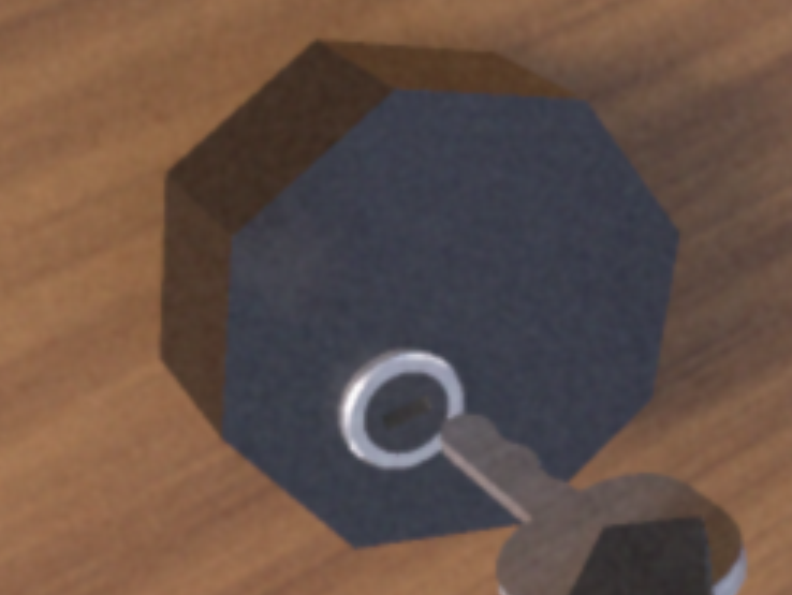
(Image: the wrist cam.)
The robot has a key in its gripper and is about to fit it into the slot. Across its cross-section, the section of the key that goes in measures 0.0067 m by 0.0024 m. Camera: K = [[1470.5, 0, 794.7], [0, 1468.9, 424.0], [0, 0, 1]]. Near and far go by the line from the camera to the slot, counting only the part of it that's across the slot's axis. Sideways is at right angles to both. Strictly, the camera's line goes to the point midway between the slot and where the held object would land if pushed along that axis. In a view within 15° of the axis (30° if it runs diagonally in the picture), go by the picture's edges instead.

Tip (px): (453, 424)
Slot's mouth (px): (406, 413)
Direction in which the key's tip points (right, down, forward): [-0.63, -0.40, 0.66]
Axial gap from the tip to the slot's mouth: 2.1 cm
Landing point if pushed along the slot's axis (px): (388, 362)
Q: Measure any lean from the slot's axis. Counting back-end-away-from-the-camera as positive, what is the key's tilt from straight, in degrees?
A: 2 degrees
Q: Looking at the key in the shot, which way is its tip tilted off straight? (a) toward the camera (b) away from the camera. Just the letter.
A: a
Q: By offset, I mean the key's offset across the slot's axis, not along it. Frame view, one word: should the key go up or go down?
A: down
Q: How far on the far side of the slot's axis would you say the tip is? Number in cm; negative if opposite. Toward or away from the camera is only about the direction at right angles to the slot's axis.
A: -0.8
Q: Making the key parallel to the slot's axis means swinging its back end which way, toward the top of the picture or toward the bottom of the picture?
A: Down
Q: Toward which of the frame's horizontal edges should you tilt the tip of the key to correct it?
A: Toward the top edge
